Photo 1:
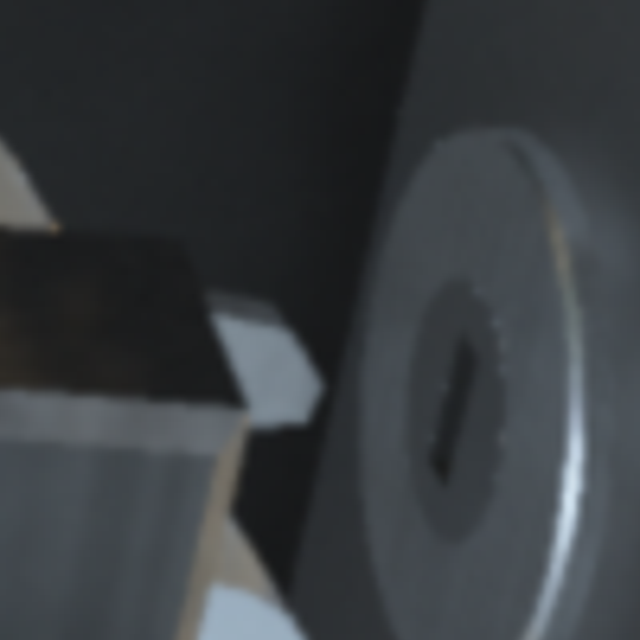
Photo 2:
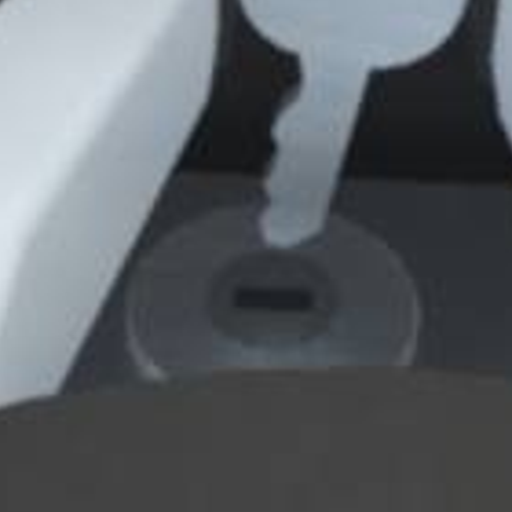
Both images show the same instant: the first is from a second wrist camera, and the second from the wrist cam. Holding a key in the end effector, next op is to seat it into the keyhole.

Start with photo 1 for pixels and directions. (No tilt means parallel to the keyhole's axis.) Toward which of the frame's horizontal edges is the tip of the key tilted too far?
Toward the bottom edge

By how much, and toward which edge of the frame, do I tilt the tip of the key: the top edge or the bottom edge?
7° toward the top edge

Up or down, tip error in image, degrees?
Down 7°

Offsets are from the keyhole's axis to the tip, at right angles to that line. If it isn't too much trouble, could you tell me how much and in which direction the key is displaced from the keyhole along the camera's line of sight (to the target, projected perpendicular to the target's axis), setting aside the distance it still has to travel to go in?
0.7 mm away from the camera

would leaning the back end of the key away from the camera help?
yes

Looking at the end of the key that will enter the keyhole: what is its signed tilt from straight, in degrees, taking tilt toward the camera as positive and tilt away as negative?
-7°

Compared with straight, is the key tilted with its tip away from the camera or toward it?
It's tilted with its tip away from the camera.
